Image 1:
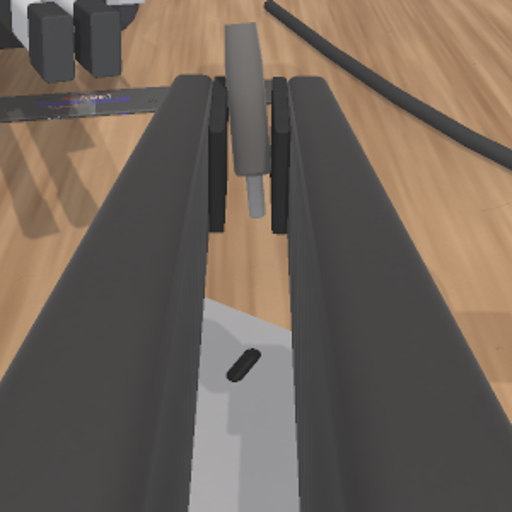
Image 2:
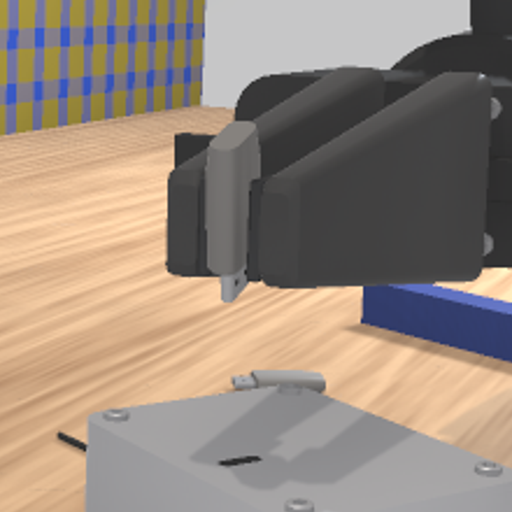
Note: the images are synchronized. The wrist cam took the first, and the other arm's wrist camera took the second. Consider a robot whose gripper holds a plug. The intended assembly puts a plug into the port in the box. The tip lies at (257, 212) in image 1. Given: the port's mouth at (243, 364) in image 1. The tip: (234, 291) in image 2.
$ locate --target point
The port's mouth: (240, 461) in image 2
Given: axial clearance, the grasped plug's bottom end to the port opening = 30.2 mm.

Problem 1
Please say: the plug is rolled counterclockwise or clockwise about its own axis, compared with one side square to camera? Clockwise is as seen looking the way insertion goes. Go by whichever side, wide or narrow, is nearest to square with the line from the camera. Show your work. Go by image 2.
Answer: Across its tip, its midline runs from (228, 290) to (241, 293)
Square to the camera, that would run from (227, 291) to (242, 291)
So it's rolled about 25° clockwise
Answer: clockwise
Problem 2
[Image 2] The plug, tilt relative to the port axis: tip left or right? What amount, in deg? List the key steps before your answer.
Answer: Tip at (234, 291)
30 mm back along its center line: (232, 136)
If it were straight, that would be at (242, 120)
The difference has a component of 8.5 px left
At about 5.95 px/mm, that's 8.5 / 5.95 = 1.4 mm
Its back end leans asin(1.4 / 30) = 3° that way, so its tip points right
Answer: 3 degrees right
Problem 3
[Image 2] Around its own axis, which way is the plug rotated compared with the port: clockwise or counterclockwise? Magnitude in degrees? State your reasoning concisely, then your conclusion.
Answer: Across its tip, its midline runs from (228, 290) to (241, 293)
Matched to the port, that would run from (230, 288) to (239, 294)
So it's rolled about 30° counterclockwise
Answer: 30 degrees counterclockwise
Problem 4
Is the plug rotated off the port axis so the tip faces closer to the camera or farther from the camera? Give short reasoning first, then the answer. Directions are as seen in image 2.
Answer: If it were straight, the plug would be seen about 78° from end-on
It's seen about 58° from end-on
Its back end leans 78 - 58 = 20° closer to the camera, so its tip points farther from the camera
Answer: farther
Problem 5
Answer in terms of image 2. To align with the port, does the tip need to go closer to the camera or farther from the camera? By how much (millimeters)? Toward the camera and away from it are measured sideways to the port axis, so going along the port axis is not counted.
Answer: 0.6 mm closer
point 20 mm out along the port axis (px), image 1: (243, 267)
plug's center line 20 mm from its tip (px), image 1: (246, 88)
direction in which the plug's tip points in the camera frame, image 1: [0.09, 1.00, 0.02]
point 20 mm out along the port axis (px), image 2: (245, 350)
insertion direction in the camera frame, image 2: [-0.04, 0.99, 0.14]
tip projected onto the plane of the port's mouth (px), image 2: (227, 459)
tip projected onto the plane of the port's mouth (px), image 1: (257, 363)
